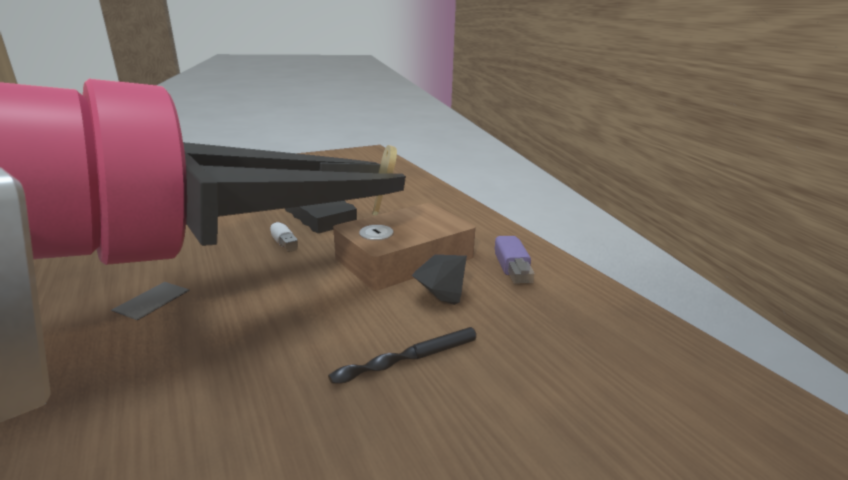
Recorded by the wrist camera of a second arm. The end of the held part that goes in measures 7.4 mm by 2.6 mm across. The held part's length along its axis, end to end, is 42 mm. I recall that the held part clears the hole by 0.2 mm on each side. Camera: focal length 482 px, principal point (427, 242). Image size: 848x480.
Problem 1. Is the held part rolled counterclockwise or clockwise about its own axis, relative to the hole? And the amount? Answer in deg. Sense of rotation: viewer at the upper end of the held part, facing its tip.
Hard to tell from this view: somewhere between 54.0° clockwise and 16.0° clockwise. A closer look or another angle would help.
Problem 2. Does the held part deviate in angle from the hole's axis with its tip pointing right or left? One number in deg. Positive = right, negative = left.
-15.5
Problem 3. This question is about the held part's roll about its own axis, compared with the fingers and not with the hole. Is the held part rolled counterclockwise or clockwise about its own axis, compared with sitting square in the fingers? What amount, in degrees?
Hard to tell from this view: somewhere between 45.0° clockwise and 6.0° clockwise. A closer look or another angle would help.
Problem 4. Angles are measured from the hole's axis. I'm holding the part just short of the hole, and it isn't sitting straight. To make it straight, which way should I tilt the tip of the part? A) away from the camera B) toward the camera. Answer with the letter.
A
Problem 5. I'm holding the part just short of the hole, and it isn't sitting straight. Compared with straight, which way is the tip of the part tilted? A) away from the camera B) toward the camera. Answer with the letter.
B
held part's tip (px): (374, 214)
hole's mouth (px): (376, 231)
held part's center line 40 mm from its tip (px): (391, 149)
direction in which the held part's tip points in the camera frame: [-0.27, 0.93, 0.25]
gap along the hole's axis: 10.0 mm
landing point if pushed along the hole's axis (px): (374, 229)
